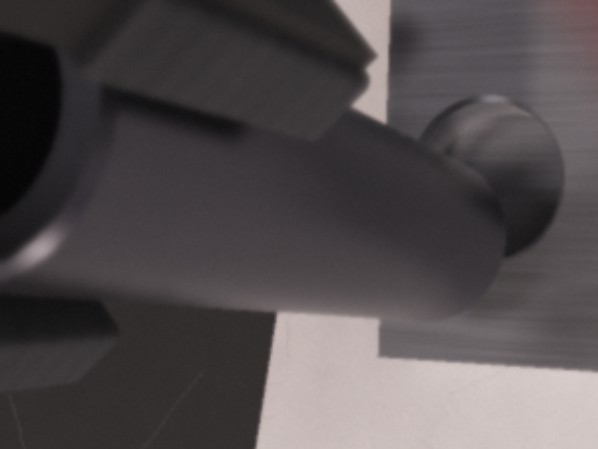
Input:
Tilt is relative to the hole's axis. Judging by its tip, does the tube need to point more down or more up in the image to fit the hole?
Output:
up
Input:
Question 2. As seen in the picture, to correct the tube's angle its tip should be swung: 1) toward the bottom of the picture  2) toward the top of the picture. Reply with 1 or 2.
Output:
2
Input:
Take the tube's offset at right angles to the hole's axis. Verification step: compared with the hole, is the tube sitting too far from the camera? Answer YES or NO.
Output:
YES
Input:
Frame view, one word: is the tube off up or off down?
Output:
down
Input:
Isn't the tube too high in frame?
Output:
No
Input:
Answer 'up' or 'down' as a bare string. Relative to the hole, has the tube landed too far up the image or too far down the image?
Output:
down
